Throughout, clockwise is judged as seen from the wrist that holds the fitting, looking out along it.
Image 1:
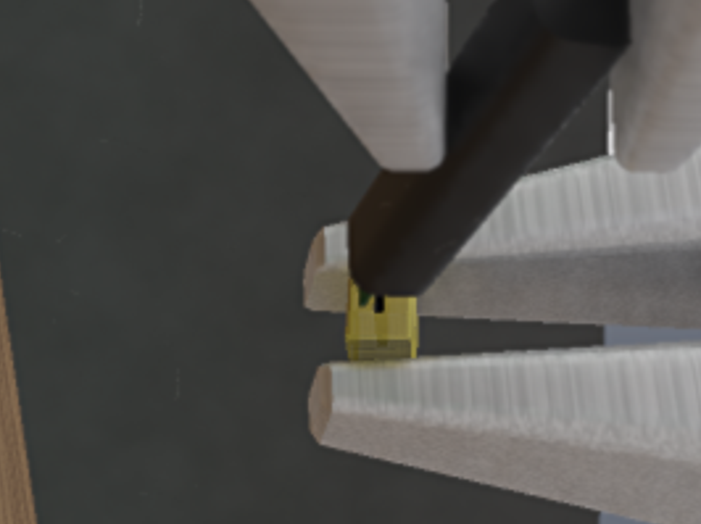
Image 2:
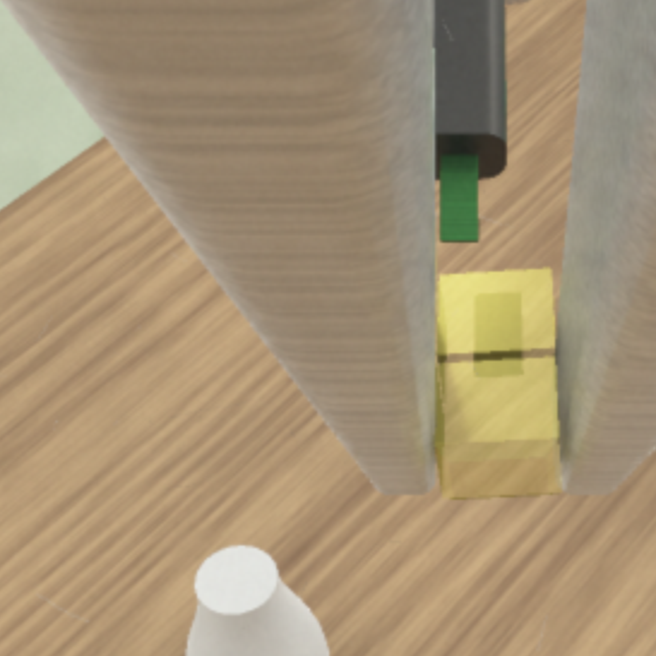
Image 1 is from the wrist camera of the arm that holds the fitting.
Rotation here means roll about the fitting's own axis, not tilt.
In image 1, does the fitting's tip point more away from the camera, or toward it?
away
